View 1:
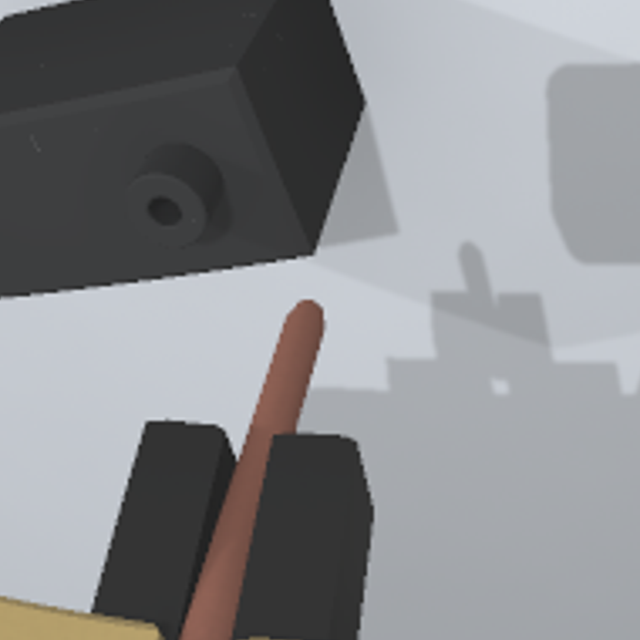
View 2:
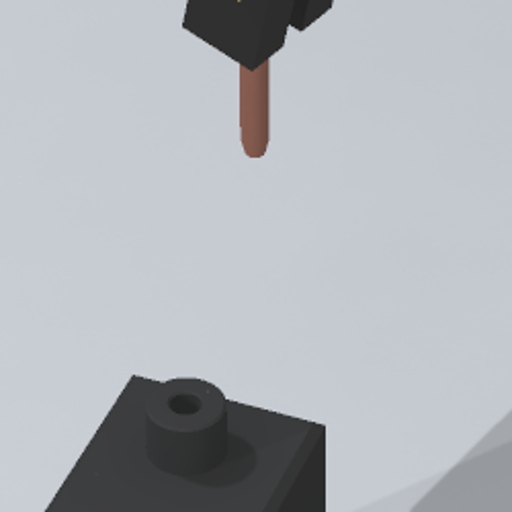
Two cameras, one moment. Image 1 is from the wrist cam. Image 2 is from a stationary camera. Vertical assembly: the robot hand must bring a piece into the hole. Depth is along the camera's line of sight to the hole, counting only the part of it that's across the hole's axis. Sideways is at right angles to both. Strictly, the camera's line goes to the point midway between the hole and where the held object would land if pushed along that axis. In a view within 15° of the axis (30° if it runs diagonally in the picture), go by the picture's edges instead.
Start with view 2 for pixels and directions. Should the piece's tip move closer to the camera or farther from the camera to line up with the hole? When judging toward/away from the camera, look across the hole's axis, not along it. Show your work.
View 2: tip at (255, 151), hole at (185, 402)
View 1: tip at (309, 310), hole at (164, 213)
Let g be the gap along the axis, d the offset away from view 2's camera, and s the offset to the right in view 2
s ≈ 10.8 mm
In view 2 it looks 36.8 mm out along the axis: 0.75 g + 0.66 d - 0.01 s = 36.8
In view 1 it looks 1.6 mm out along the axis: 0.62 g - 0.73 d + 0.27 s = 1.6
Solving: g = 27.3 mm, d = 25.0 mm
Final answer: Closer
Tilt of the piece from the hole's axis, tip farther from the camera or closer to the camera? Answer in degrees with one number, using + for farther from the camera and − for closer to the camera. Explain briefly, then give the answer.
If it were straight, the piece would be seen about 53° from end-on
It's seen about 53° from end-on
Its tail end leans 53 - 53 = 0°
Final answer: 0
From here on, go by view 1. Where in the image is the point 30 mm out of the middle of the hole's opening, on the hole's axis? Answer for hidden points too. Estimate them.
(89, 349)
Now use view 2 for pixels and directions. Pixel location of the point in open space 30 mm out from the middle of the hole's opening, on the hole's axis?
(181, 243)
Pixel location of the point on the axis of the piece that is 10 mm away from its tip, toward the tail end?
(254, 97)
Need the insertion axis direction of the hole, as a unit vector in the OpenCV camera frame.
[0.03, 0.81, 0.58]
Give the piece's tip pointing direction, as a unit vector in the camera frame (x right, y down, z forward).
[0.03, 0.81, 0.58]
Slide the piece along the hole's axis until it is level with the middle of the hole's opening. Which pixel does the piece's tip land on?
(256, 293)
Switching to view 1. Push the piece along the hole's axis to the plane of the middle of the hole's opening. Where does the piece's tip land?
(350, 183)
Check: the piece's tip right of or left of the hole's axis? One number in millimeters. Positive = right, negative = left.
20.7
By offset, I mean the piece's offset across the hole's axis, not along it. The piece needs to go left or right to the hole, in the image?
Left
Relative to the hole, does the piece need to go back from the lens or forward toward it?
Back from the lens, 17.6 mm.
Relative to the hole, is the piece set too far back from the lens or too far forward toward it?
Too far forward toward the lens, 17.6 mm.
